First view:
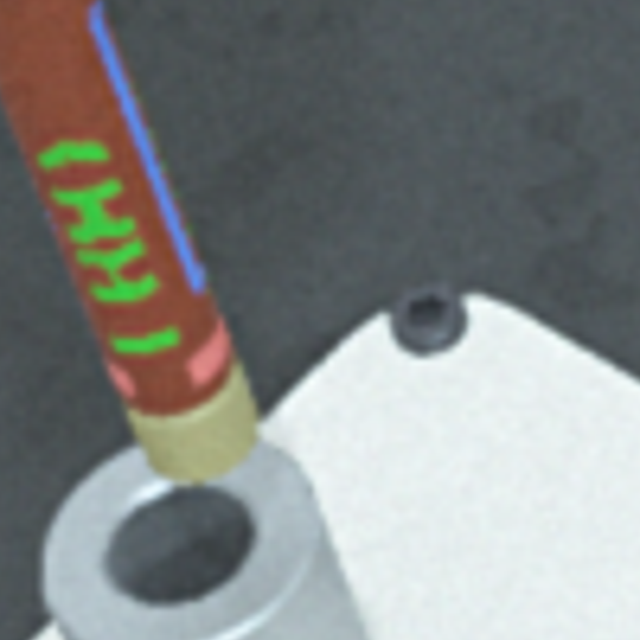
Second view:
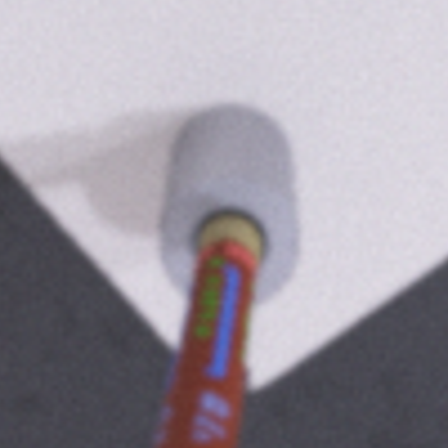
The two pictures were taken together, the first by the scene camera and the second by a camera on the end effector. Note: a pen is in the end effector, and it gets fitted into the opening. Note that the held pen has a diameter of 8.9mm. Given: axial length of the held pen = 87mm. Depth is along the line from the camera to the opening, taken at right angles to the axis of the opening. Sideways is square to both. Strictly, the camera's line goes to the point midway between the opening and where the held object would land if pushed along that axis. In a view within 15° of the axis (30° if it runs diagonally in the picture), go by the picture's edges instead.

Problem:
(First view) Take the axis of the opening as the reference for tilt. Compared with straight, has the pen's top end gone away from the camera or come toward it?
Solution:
Away
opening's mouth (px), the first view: (179, 540)
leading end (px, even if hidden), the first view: (206, 446)
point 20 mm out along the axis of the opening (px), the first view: (116, 380)
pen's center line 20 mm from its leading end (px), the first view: (137, 271)
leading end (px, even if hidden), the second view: (230, 243)
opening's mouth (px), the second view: (229, 246)
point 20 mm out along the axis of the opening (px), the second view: (227, 300)
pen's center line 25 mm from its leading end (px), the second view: (217, 319)
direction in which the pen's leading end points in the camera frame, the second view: [0.08, -0.58, 0.81]
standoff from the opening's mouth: 10.3 mm
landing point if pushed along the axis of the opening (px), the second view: (231, 218)
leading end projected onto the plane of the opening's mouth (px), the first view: (237, 527)
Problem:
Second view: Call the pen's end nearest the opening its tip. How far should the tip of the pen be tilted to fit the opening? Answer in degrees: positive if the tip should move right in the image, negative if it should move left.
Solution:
-3°
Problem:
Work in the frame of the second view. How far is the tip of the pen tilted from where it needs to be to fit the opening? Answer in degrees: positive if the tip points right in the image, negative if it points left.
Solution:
+3°
